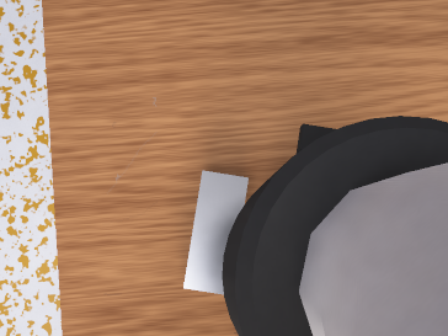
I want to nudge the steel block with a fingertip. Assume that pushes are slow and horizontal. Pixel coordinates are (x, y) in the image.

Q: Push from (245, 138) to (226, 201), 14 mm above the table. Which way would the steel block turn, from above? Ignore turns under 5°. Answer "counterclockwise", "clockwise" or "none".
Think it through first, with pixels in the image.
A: In the image, it goes mostly down.
The center of mass is at (215, 233).
The push's line passes through the center of mass.
Pushing down, through the center of mass, slides it with almost no turn.
Answer: none
